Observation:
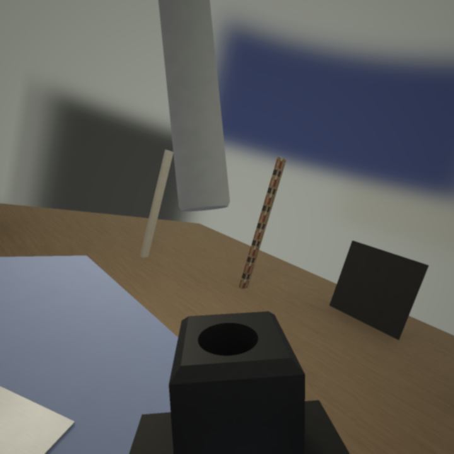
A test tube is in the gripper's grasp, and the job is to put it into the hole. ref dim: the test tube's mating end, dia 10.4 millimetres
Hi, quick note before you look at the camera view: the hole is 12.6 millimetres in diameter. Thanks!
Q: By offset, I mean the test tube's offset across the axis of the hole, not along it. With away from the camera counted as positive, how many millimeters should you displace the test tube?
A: -2.6 mm

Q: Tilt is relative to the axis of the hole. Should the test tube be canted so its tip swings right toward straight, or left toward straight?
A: Left

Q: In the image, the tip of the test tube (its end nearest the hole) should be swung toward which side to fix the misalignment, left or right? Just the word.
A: left

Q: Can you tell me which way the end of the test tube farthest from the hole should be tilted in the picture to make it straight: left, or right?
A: Right

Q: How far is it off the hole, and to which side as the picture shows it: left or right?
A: 3.6 mm to the left

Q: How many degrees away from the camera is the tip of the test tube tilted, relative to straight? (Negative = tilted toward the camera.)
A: -9°
